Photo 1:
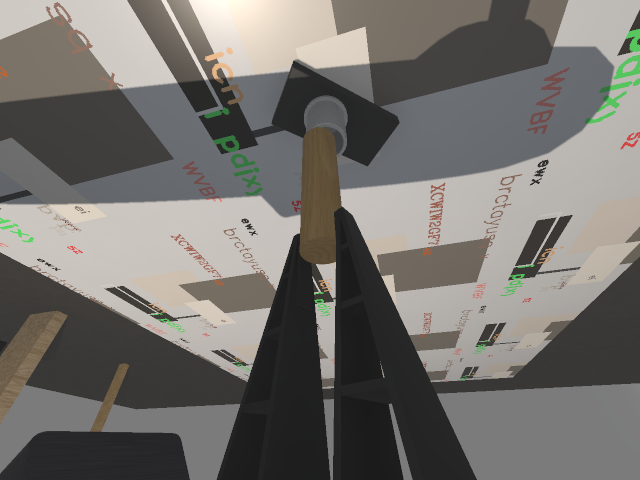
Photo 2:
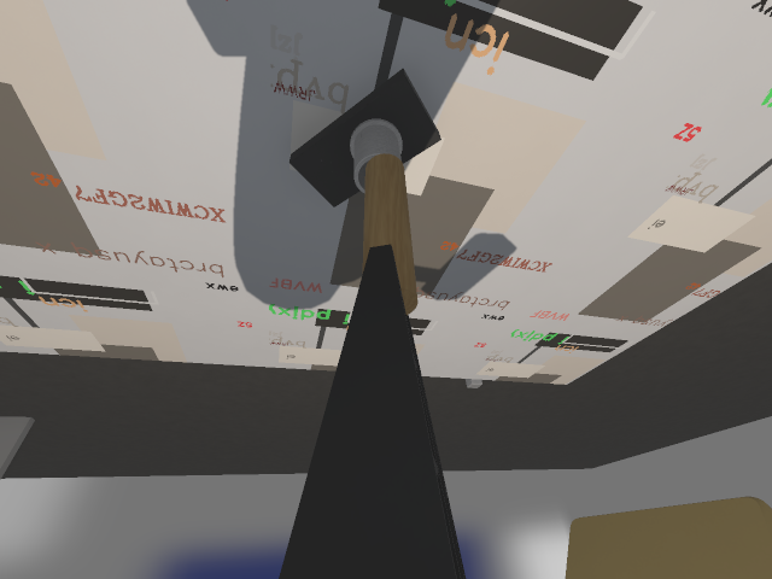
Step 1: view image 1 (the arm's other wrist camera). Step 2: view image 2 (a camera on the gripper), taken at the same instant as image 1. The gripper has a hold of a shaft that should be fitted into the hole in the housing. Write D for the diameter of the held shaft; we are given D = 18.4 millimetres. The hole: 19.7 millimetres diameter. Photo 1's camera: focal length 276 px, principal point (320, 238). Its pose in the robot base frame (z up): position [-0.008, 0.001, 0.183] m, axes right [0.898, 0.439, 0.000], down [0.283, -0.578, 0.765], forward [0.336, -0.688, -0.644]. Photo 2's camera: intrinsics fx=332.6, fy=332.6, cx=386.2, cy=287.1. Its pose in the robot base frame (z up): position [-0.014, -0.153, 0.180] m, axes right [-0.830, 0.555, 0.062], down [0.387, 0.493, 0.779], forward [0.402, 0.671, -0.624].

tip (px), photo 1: (318, 142)
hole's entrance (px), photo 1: (326, 143)
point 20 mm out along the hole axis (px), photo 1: (326, 164)
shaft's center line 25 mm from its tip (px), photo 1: (319, 170)
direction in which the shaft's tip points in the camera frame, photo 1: [-0.02, -0.78, 0.62]
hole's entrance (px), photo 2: (378, 177)
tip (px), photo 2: (384, 171)
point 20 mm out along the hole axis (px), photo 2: (381, 203)
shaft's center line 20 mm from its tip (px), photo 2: (385, 198)
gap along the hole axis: 0.5 mm
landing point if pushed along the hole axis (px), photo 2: (384, 171)
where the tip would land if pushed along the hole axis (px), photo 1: (318, 141)

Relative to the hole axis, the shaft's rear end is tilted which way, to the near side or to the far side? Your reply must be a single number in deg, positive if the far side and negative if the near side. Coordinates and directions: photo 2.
0

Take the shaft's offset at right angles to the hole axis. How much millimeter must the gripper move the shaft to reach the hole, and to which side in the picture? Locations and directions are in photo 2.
3.1 mm to the left

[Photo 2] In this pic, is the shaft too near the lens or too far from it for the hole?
Too near

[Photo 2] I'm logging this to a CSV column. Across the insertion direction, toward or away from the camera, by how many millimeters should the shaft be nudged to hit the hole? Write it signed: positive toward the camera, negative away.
-2.9
